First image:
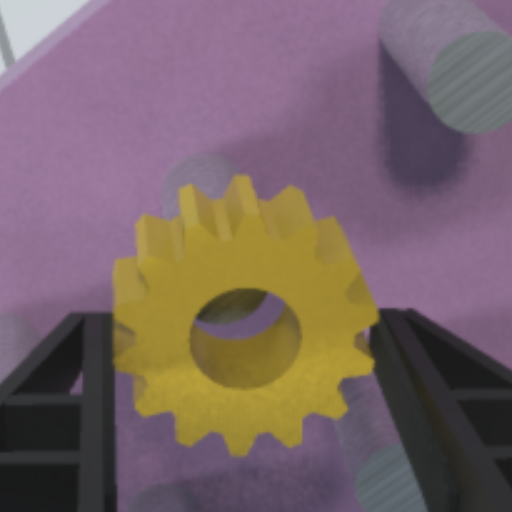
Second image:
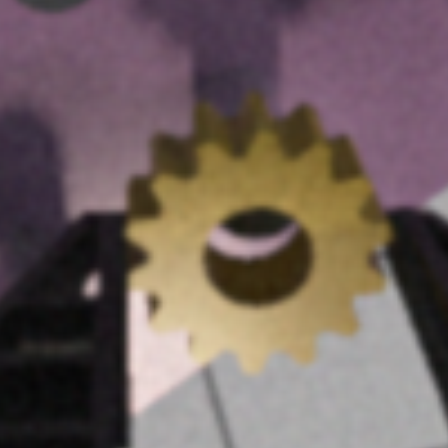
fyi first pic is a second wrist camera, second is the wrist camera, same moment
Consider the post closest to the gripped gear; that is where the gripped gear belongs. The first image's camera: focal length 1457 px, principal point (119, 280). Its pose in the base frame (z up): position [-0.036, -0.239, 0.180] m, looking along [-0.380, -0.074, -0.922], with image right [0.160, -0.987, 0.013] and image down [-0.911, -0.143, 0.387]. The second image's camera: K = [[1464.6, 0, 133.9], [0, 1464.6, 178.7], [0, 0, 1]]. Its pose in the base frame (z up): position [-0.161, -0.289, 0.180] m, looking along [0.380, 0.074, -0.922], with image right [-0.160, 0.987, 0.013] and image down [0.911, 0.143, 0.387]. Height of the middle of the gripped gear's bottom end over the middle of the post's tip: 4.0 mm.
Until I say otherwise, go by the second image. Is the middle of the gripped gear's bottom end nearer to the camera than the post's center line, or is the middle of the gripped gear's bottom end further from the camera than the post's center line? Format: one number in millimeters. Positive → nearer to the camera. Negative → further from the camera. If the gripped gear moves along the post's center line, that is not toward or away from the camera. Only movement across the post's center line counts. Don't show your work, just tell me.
0.3
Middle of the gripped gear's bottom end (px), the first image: (235, 292)
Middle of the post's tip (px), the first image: (220, 278)
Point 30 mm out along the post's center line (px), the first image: (244, 398)
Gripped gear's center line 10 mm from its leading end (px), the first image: (243, 329)
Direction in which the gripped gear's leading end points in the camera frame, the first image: [-0.01, -0.39, 0.92]
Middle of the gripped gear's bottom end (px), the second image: (248, 209)
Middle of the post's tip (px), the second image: (256, 195)
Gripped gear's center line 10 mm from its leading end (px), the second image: (256, 247)
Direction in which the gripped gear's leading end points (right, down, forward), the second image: [-0.01, -0.39, 0.92]
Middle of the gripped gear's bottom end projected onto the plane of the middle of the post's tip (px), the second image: (245, 195)
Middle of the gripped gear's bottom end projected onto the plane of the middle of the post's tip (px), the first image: (232, 279)
